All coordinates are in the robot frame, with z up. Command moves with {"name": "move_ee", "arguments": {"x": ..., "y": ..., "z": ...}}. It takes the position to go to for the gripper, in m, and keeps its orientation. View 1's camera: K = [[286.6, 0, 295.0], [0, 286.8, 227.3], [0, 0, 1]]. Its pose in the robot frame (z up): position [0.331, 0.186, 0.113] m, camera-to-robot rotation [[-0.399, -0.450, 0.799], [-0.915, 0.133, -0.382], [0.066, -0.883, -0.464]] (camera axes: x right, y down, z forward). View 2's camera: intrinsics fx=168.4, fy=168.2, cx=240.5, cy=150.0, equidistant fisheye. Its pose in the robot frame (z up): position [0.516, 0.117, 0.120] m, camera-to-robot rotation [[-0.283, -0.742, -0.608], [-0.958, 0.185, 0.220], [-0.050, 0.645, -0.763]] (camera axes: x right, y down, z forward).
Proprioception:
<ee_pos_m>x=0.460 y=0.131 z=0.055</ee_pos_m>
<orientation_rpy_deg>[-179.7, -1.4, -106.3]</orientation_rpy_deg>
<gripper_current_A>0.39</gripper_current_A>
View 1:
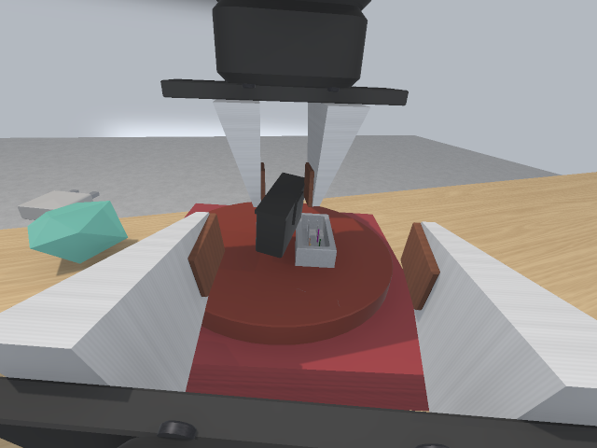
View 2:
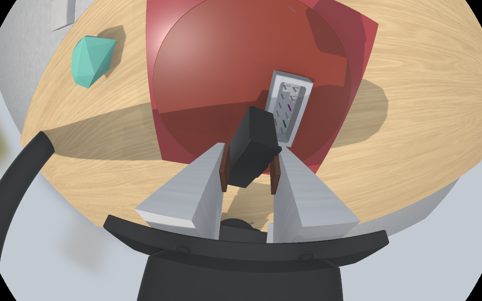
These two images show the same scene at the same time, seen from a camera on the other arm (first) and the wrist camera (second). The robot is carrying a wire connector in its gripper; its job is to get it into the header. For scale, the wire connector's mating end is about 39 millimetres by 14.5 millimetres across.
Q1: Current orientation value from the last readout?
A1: [-179.7, -1.4, -106.3]
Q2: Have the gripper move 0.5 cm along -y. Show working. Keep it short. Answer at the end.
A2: Now at x=0.460 y=0.131 z=0.055
Move by x=0.000 y=-0.005 z=0.000
x: 0.460 + 0.000 = 0.460
y: 0.131 - 0.005 = 0.126
z: 0.055 + 0.000 = 0.055
Answer: {"name": "move_ee", "arguments": {"x": 0.460, "y": 0.126, "z": 0.055}}
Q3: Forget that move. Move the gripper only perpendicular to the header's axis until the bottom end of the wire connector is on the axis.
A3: {"name": "move_ee", "arguments": {"x": 0.464, "y": 0.107, "z": 0.055}}
